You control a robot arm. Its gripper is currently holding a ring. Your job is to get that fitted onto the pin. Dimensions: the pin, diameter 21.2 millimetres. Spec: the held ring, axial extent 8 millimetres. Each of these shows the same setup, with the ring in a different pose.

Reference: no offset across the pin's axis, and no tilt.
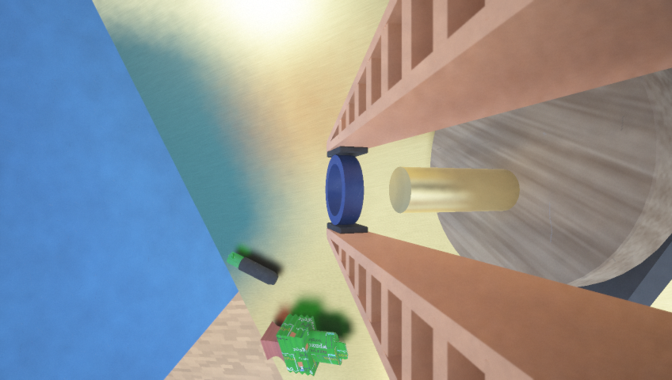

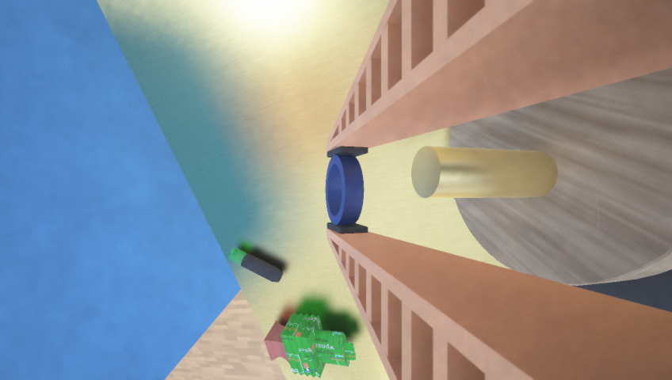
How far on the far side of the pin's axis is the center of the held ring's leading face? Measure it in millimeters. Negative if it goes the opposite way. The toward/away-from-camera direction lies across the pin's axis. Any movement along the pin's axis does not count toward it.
16.3
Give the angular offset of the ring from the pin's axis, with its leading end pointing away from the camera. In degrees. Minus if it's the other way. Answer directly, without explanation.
0
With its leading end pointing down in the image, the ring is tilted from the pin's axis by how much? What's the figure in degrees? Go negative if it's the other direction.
0
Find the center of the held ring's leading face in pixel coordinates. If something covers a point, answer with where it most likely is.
[351, 190]
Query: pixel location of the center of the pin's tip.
[424, 172]

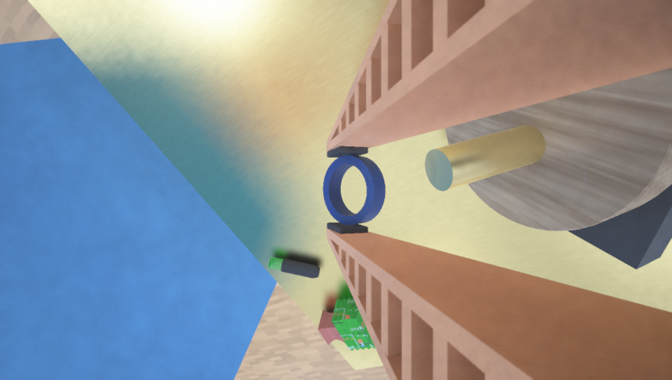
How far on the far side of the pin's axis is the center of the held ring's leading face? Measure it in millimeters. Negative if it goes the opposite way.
-1.4
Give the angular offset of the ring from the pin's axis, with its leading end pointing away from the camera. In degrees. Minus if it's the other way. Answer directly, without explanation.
29
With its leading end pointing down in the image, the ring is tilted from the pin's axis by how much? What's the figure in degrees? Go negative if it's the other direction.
8
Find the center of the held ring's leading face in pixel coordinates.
[358, 189]
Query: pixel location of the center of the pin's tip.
[438, 170]
